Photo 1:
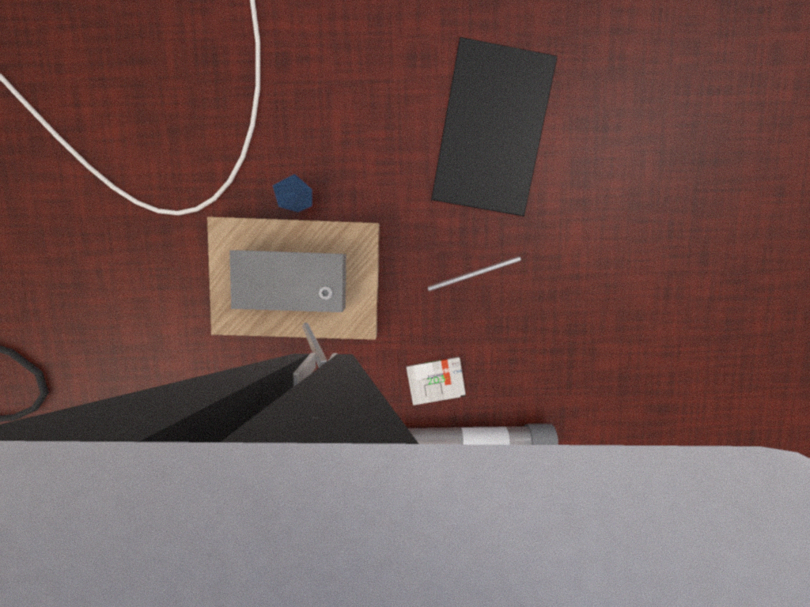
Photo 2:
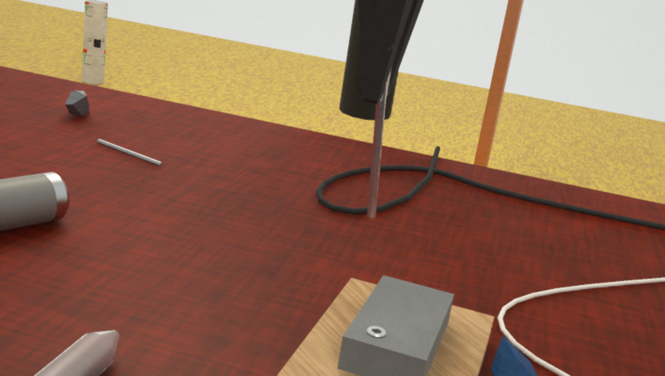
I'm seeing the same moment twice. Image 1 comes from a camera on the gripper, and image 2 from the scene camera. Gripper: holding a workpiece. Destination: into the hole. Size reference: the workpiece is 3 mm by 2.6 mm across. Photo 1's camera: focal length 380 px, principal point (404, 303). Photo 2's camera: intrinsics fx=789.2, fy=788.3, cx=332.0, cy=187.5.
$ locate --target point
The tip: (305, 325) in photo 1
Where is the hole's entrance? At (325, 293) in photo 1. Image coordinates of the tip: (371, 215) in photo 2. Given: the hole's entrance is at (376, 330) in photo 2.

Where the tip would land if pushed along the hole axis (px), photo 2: (352, 323)
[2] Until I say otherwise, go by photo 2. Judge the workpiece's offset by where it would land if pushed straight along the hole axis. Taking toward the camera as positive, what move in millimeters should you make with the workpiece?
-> 1.5 mm
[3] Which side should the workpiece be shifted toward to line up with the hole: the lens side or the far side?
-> the lens side
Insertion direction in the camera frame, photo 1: [-0.02, -0.14, 0.99]
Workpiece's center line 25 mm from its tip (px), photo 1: (312, 339)
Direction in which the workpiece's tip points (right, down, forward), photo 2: [-0.04, 0.80, 0.60]
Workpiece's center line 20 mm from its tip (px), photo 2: (375, 167)
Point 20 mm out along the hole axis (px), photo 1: (316, 297)
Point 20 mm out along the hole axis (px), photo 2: (385, 279)
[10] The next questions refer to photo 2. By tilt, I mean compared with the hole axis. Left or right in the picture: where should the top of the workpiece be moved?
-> Right
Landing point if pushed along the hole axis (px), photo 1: (325, 310)
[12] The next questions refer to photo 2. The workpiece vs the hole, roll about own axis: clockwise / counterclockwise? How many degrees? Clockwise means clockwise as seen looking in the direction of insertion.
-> Hard to tell from this view: probably between 9.0° clockwise and 30.0° counterclockwise. A closer look or another angle would help.
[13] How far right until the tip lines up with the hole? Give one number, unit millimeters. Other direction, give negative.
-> 8.7
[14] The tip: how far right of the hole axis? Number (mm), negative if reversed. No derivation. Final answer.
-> -8.7
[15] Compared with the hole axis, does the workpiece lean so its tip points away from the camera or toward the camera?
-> Away
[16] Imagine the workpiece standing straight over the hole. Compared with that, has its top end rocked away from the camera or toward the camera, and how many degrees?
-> Toward the camera, 18.1 degrees.
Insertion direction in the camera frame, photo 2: [-0.14, 0.93, 0.33]
